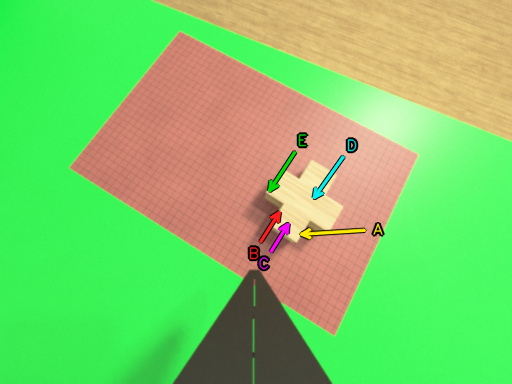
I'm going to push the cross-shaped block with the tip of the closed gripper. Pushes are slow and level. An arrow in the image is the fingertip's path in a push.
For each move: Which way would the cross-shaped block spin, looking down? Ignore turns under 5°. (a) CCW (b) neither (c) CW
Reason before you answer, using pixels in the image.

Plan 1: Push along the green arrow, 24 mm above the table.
Center of mass: (301, 202)
Path: (294, 152) to (269, 190)
Looking along the push, its line passes 34 mm right of the center of mass.
Pushing on the right turns it counterclockwise.
Answer: a
